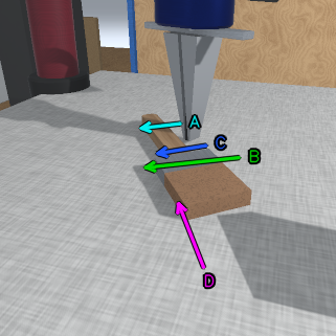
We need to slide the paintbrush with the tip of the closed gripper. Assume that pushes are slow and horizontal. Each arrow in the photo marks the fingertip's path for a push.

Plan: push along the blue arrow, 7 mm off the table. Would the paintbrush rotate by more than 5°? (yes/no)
yes
